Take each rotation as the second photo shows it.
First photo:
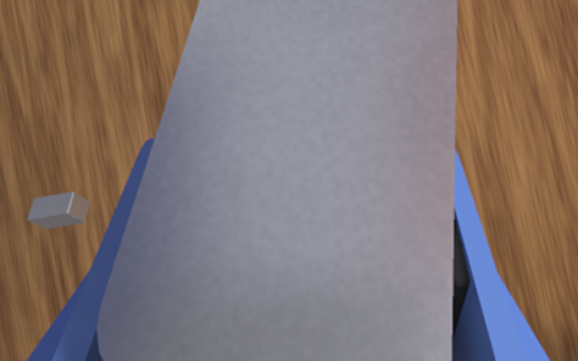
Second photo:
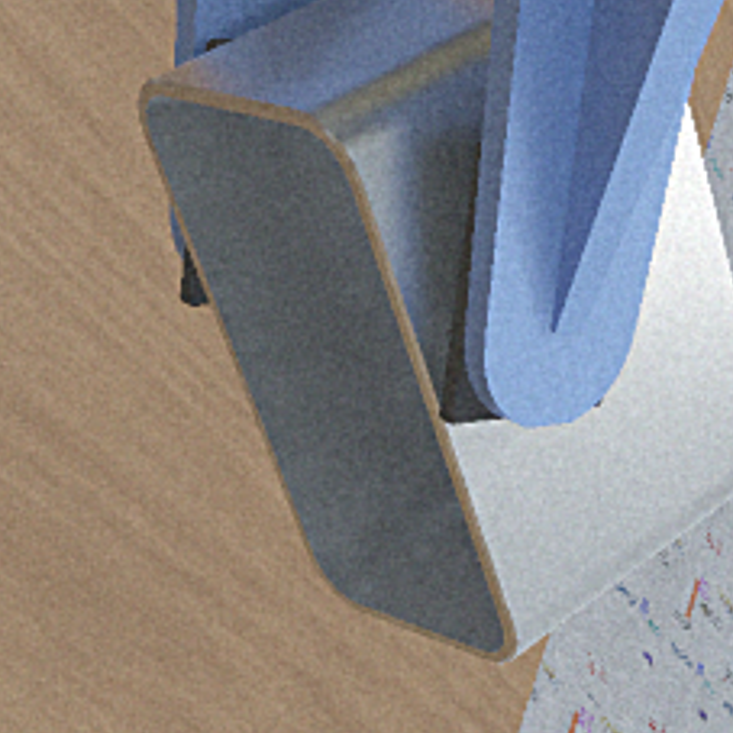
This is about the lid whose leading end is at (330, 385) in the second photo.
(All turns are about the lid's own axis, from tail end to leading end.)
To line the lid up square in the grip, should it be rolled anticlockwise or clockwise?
Clockwise
